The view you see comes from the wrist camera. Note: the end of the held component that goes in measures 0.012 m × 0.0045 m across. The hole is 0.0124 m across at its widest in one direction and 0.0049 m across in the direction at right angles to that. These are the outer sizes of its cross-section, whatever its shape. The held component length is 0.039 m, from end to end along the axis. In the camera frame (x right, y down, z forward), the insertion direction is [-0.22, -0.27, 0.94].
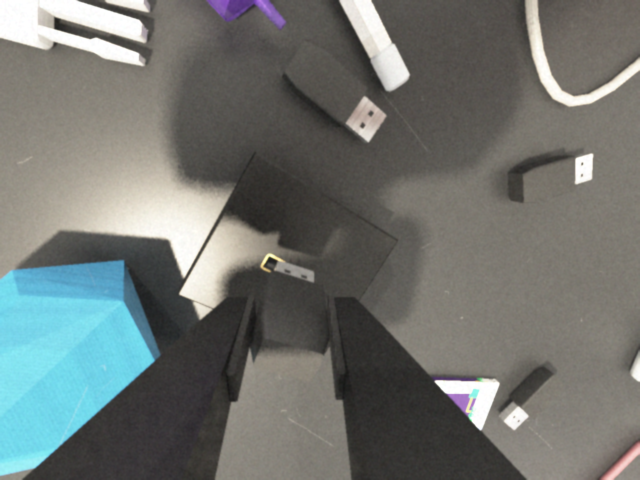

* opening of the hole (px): (280, 268)
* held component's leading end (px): (293, 271)
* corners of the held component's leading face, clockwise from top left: (278, 259), (314, 271), (309, 282), (273, 271)
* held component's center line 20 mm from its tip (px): (291, 307)
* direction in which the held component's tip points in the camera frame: [-0.05, -0.39, 0.92]
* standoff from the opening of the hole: 12.8 mm
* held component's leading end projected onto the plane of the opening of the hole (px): (288, 258)
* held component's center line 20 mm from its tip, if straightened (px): (304, 299)
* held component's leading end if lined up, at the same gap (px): (284, 282)
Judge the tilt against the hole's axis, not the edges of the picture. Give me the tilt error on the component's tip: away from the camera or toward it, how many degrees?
Toward the camera, 4°
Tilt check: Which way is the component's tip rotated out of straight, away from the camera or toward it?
The tip is rotated 4° toward the camera.
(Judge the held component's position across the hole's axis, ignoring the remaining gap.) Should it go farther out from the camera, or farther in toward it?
Farther out from the camera, 2.7 mm.
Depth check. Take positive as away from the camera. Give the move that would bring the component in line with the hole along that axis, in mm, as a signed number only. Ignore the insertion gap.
+2.7
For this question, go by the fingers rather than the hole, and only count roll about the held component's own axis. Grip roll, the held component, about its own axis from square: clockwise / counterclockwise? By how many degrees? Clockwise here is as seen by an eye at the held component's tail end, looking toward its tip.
20° clockwise
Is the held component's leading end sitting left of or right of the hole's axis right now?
right
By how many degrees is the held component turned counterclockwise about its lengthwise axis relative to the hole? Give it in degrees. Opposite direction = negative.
+11
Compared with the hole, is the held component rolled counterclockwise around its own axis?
yes
